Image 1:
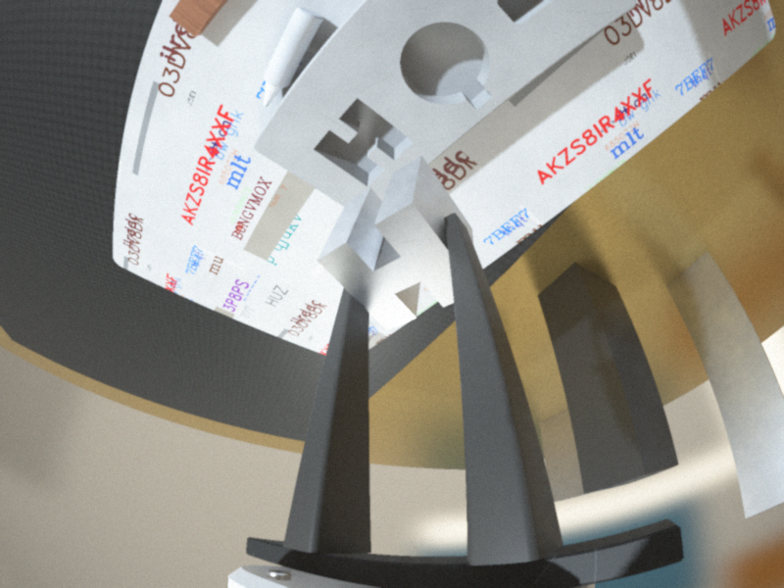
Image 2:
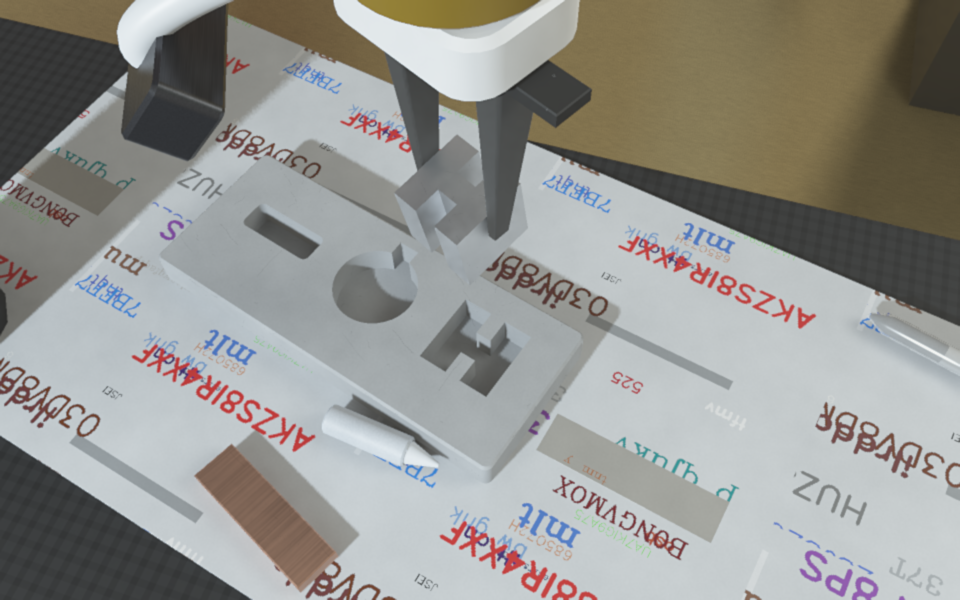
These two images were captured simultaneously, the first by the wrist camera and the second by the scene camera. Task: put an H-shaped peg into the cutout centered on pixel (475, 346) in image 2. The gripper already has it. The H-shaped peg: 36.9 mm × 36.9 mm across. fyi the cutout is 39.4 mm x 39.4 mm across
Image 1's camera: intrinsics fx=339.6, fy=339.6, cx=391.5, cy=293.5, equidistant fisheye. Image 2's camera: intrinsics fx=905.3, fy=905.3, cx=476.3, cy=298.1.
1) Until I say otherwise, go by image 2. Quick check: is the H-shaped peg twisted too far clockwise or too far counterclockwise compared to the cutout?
clockwise
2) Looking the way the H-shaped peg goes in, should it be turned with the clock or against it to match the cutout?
Against it
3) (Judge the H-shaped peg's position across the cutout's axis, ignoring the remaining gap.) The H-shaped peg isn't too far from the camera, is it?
Yes, it is.
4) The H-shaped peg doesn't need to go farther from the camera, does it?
No, it doesn't.
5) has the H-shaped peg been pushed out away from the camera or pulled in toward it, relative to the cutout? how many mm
pushed out away from the camera, 23.4 mm
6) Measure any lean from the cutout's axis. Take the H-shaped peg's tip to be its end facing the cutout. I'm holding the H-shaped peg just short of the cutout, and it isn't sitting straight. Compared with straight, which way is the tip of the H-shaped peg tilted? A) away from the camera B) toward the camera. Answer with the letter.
A
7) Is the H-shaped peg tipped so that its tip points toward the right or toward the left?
Its tip points toward the right.
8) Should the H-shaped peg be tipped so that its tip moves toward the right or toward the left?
Its tip should move toward the left.
